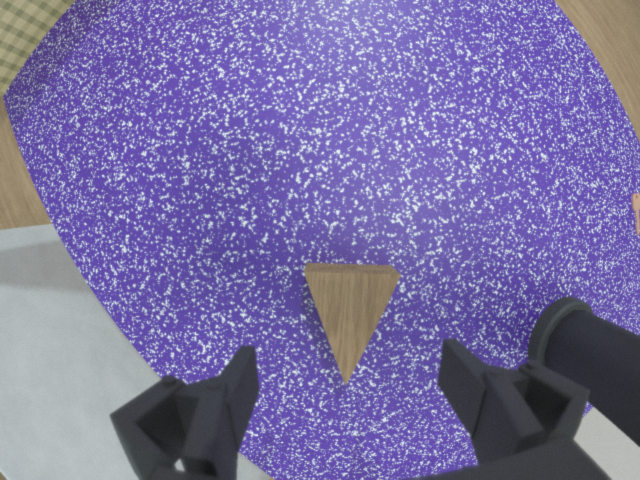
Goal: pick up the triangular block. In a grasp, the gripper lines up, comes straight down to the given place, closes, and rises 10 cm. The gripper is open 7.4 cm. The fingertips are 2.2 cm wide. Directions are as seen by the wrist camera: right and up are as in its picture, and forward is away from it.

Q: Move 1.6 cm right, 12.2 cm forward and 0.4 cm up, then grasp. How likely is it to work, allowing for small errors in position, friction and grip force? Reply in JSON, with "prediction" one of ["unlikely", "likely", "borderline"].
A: {"prediction": "likely"}

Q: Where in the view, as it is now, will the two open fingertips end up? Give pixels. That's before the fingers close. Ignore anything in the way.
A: (309, 301) and (402, 298)

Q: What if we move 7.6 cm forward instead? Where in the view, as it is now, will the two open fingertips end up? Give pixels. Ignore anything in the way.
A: (280, 321) and (396, 318)

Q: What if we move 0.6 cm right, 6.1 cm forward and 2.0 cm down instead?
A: (289, 359) and (410, 354)

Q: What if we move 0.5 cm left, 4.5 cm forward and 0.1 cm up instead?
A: (265, 333) and (402, 330)

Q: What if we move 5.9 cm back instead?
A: (211, 465) and (518, 443)
